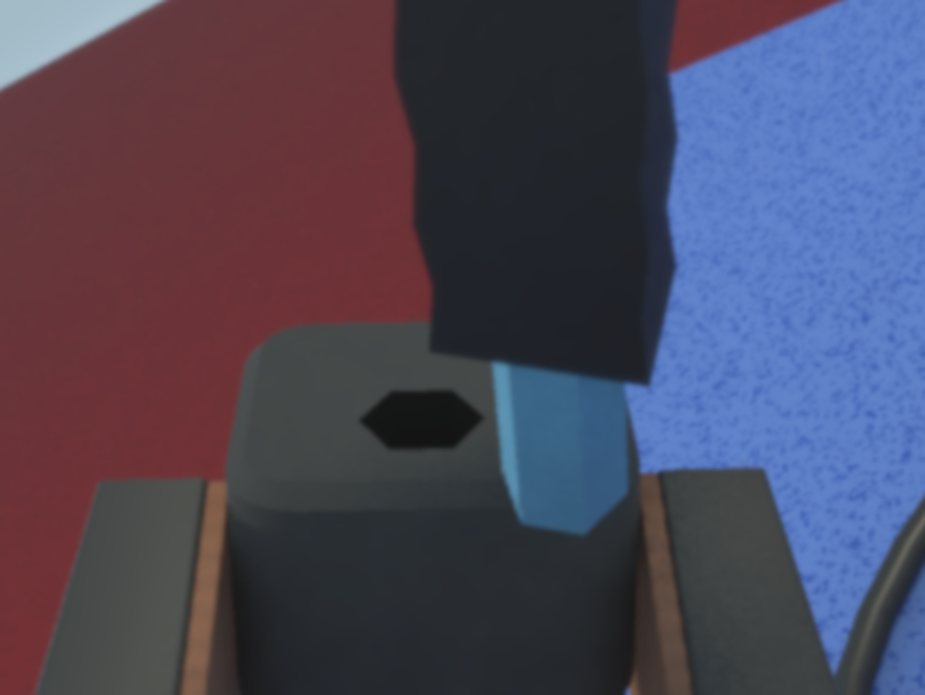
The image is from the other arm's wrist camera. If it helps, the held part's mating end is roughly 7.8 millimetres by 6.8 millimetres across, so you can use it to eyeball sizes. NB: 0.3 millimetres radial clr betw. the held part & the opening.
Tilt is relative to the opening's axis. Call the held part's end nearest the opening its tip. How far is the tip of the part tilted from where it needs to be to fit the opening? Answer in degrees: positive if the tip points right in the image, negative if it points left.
+3°
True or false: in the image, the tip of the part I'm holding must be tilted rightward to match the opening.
False
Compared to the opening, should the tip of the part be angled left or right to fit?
Left.
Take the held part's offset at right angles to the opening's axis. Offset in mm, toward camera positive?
9.9 mm
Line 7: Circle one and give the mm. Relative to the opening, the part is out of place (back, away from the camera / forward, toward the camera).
Forward, toward the camera, 9.9 mm
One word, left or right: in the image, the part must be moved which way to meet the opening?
left
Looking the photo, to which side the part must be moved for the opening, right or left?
Left
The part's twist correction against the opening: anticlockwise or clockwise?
The twist correction is anticlockwise.
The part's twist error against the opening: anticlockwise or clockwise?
The twist error is clockwise.
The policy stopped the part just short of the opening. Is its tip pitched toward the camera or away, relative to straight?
Its tip is pitched away from the camera.
